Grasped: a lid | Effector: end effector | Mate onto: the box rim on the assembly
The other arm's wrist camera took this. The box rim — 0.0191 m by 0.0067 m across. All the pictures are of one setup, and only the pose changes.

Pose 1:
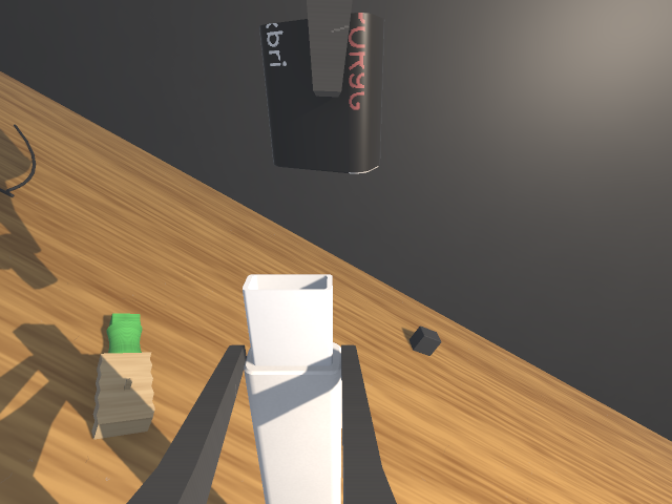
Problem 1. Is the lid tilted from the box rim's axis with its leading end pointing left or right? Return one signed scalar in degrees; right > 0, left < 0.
+1
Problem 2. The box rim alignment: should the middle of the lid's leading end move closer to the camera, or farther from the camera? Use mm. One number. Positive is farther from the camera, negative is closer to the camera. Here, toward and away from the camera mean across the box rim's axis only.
-14
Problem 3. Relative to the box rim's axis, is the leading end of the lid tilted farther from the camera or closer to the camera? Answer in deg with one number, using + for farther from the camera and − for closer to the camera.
-1
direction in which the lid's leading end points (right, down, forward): [0.03, 0.90, 0.43]

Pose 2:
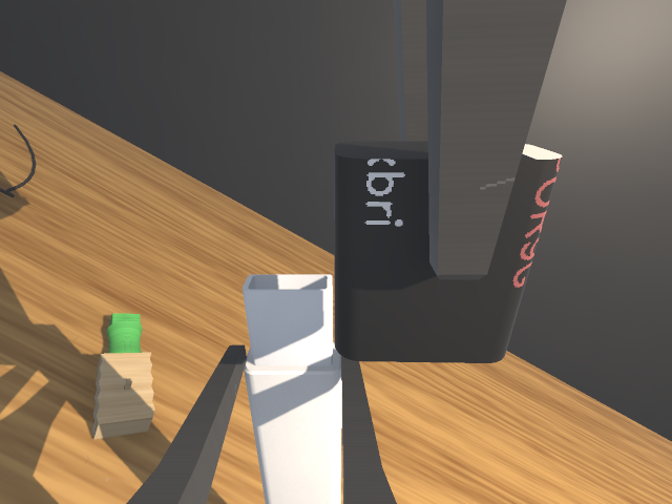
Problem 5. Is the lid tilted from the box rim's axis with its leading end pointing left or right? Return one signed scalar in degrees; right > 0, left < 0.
0
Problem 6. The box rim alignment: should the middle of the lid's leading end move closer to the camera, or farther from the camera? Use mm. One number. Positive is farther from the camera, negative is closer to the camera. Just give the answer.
+23
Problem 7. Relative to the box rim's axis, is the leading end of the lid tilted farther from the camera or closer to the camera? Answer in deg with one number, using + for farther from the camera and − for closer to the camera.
0
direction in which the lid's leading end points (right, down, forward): [0.00, 0.90, 0.44]

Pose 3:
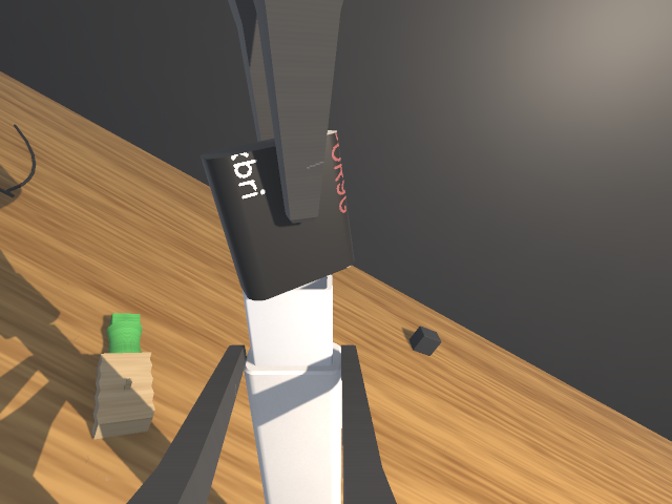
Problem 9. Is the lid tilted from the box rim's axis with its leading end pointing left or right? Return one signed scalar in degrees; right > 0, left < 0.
+8
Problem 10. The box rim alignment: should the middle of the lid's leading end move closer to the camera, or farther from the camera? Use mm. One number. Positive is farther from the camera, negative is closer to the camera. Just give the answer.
0
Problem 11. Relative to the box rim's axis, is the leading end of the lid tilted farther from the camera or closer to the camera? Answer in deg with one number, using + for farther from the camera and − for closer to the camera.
-2
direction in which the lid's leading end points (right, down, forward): [0.14, 0.89, 0.43]

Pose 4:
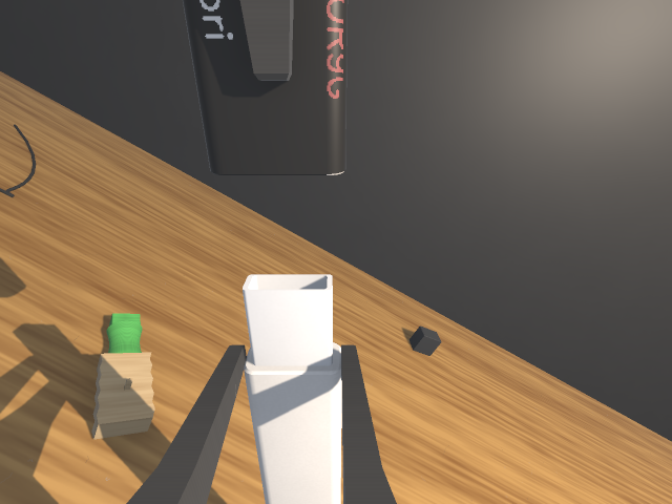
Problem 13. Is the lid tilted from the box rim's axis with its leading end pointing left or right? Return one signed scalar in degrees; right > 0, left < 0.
0
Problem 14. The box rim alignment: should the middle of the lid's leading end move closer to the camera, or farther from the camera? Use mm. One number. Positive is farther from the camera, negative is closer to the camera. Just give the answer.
0
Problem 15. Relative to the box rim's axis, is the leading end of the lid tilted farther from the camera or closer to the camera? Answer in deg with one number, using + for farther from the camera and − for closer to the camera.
0
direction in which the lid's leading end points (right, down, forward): [0.00, 0.90, 0.44]

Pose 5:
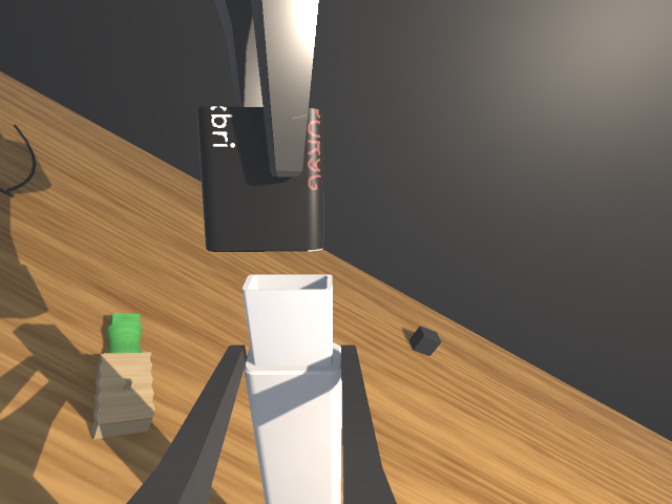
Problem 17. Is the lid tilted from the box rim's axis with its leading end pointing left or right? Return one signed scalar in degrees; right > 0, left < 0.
-3
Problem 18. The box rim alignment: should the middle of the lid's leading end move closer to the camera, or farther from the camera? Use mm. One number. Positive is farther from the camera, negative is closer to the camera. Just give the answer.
-3
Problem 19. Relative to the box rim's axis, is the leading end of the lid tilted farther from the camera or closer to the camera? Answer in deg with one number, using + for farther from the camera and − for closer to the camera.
-16
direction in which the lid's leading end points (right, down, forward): [0.00, 0.98, 0.17]

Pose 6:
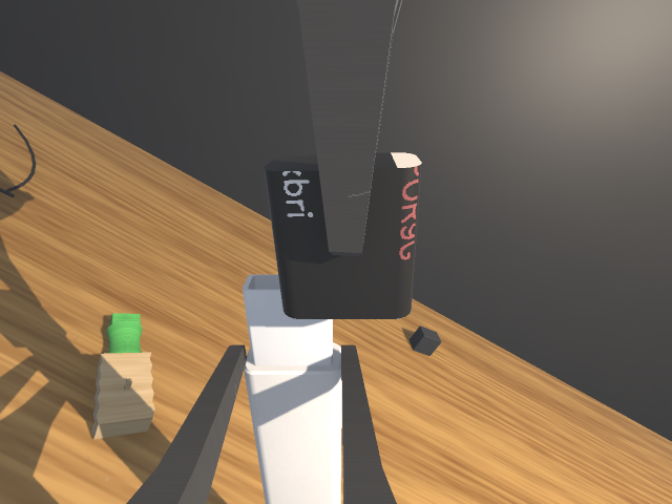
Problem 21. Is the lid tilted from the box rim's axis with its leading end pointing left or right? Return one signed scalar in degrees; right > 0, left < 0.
+2
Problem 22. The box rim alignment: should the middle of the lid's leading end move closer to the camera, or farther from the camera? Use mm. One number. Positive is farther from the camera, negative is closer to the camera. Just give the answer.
+9
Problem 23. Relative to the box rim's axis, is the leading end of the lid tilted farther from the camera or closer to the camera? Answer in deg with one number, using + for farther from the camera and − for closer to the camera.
0
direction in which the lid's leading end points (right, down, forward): [0.04, 0.89, 0.45]

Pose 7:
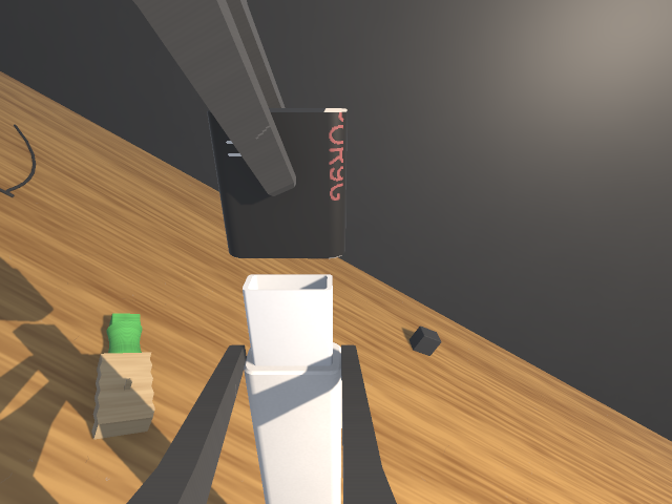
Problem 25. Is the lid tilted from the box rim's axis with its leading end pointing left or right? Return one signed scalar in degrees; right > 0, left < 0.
0
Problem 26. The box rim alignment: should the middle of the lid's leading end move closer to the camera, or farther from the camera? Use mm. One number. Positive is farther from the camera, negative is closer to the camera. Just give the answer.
-2
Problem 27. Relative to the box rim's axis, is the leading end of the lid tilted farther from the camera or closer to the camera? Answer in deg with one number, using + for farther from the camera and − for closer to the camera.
0
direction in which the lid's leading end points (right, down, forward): [0.00, 0.90, 0.44]

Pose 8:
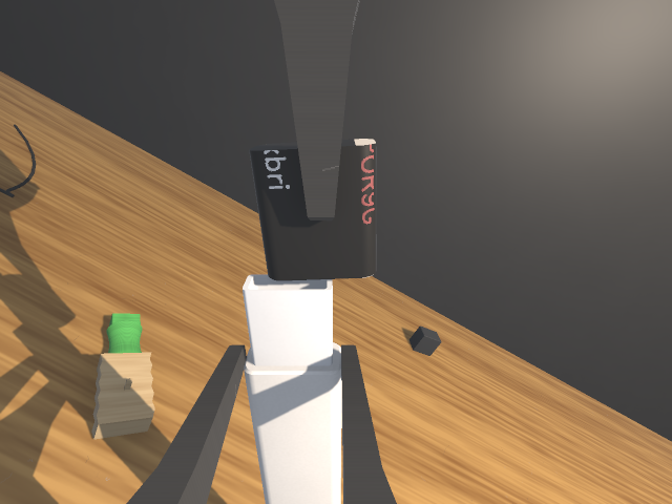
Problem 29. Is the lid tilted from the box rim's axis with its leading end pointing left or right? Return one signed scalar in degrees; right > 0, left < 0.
+3
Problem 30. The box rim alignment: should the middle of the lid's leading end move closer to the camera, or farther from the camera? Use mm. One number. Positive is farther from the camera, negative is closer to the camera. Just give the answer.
-4
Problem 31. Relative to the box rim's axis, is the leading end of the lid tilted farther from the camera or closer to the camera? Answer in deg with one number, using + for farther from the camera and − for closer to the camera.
-3
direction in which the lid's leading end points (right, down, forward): [0.05, 0.91, 0.40]
